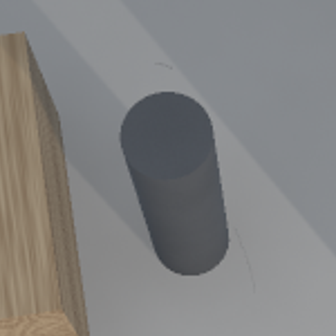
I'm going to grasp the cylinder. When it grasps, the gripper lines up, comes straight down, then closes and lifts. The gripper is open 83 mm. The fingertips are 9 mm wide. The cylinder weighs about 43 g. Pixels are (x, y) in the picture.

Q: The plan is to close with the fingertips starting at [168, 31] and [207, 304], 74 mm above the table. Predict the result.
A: It's held firmly, and lifts cleanly.
